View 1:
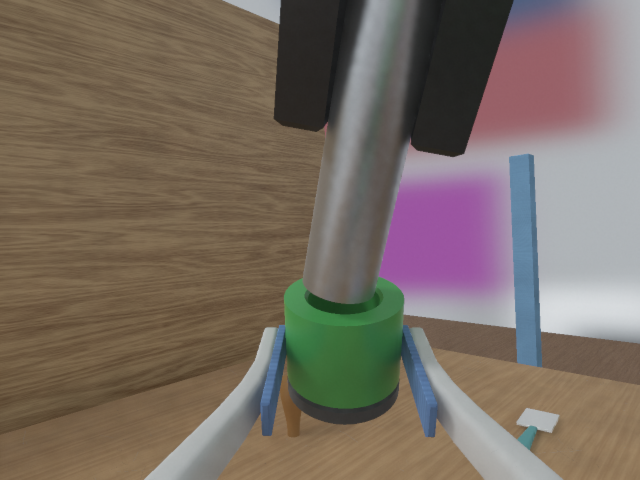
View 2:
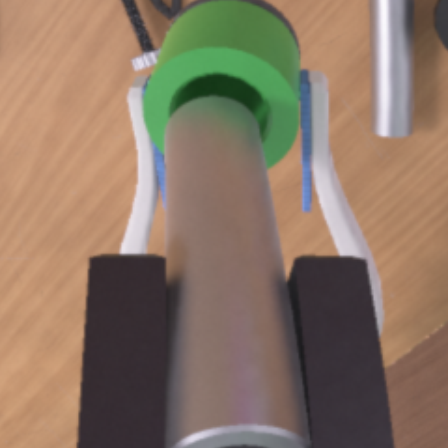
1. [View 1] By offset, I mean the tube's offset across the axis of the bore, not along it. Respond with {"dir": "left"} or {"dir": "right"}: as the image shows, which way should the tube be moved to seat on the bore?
{"dir": "right"}
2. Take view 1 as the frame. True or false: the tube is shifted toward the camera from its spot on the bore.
True
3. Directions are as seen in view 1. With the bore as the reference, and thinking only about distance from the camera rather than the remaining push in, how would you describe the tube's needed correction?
Further from the camera
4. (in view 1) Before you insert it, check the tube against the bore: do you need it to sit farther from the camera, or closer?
Farther
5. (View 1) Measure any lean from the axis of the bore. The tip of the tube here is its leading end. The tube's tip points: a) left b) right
a
